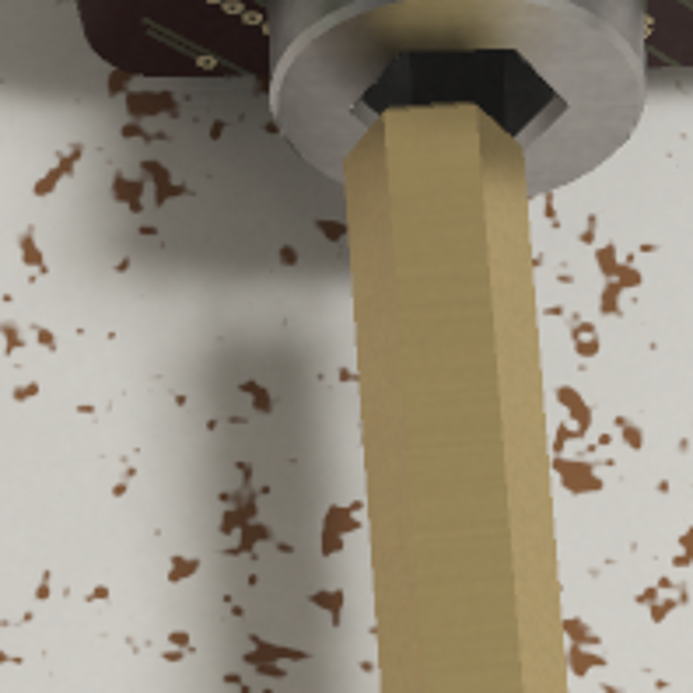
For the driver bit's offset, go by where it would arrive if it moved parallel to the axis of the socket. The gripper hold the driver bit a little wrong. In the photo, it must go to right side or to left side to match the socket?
Right side

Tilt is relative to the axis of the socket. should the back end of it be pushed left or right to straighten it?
left

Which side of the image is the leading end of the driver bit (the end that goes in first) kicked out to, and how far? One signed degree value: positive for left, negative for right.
2°

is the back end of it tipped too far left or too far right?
right
